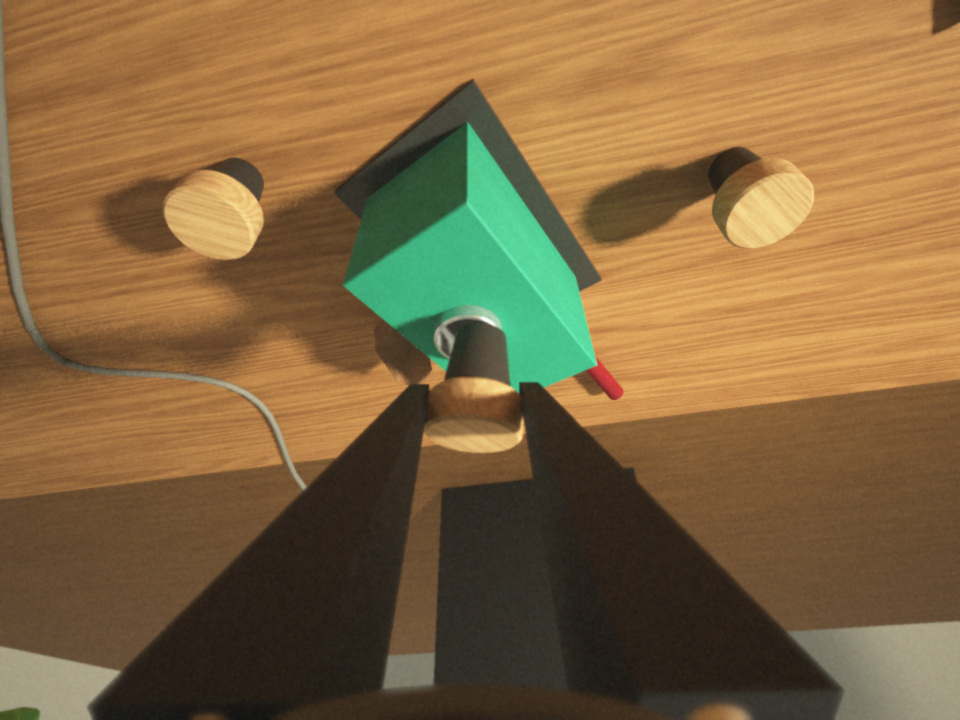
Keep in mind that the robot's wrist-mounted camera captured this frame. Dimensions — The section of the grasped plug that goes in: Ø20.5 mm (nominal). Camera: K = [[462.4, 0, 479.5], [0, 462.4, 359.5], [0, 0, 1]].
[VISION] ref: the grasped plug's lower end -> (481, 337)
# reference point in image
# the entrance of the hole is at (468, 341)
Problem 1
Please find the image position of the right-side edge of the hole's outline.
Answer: (498, 340)
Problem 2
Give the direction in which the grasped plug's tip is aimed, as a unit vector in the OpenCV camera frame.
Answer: [0.07, -0.86, 0.50]
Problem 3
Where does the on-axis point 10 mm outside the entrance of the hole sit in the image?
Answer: (468, 362)
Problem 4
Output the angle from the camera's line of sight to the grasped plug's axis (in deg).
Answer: 57
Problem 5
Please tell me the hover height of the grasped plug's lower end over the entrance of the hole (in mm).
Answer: 5.4
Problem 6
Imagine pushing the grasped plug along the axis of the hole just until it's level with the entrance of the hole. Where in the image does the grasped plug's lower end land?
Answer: (480, 325)
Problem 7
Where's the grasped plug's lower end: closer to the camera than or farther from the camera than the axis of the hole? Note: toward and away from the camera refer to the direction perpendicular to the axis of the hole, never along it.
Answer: closer
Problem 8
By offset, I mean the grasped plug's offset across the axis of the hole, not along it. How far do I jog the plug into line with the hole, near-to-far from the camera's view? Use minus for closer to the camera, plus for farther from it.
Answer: +7.3 mm
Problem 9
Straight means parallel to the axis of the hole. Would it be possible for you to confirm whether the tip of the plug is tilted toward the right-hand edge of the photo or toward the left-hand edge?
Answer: It is tilted toward the right-hand edge.
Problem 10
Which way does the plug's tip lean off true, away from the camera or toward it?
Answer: Toward
